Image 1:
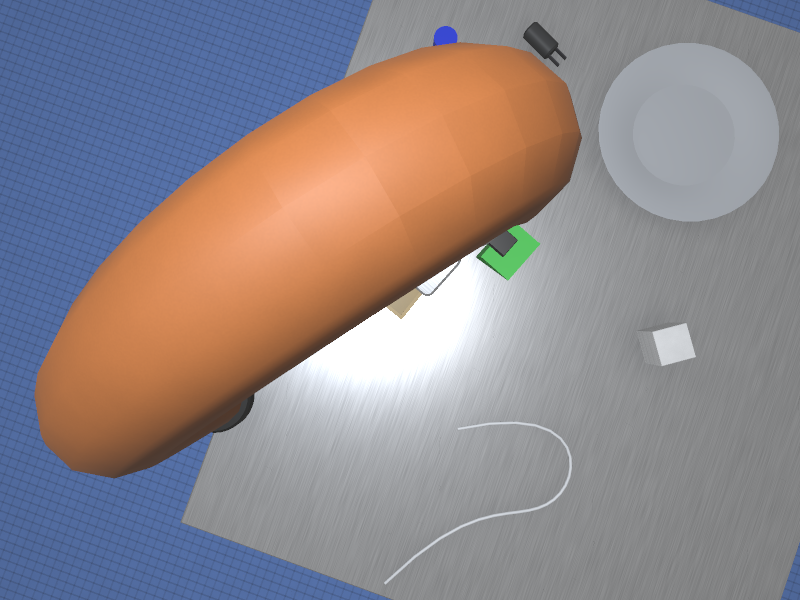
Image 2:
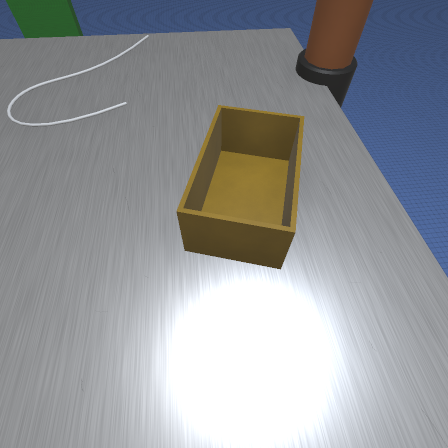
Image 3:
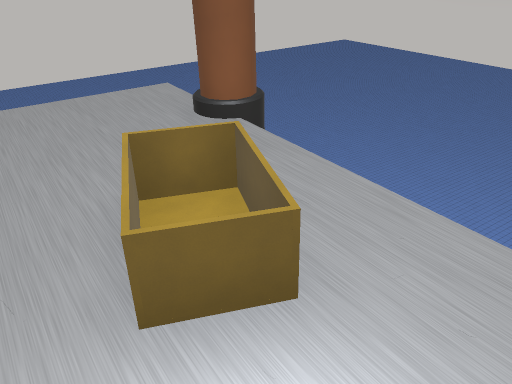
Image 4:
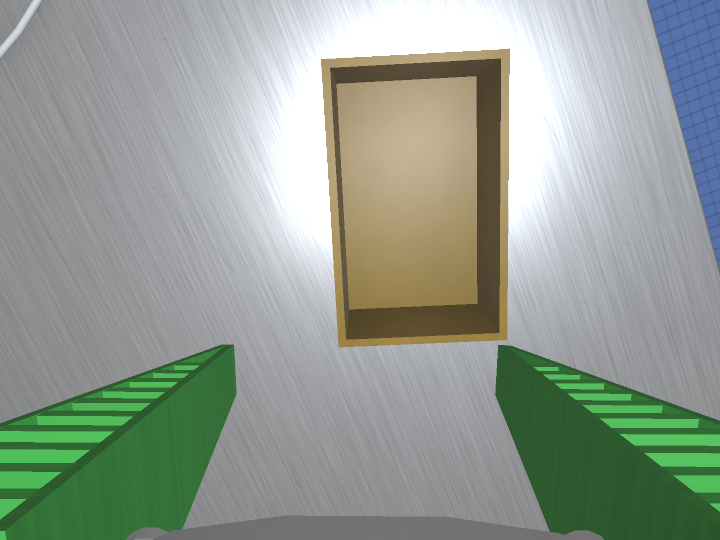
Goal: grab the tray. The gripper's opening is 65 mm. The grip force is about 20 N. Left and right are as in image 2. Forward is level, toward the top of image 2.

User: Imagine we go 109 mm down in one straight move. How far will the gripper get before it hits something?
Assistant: All the way
